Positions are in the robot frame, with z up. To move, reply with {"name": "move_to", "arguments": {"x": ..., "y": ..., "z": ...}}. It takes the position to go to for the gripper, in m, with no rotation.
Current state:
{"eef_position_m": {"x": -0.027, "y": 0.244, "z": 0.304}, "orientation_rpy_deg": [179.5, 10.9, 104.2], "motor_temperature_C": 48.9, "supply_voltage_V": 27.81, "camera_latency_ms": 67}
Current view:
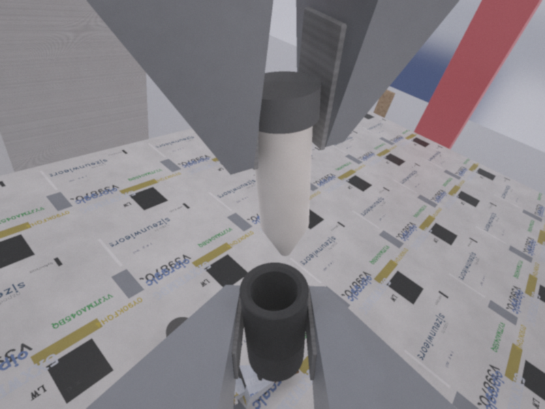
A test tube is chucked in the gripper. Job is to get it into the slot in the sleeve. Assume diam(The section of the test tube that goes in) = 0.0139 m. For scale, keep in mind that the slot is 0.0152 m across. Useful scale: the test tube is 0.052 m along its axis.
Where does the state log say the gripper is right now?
{"x": -0.027, "y": 0.244, "z": 0.304}
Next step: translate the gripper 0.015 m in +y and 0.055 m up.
{"name": "move_to", "arguments": {"x": -0.027, "y": 0.259, "z": 0.359}}
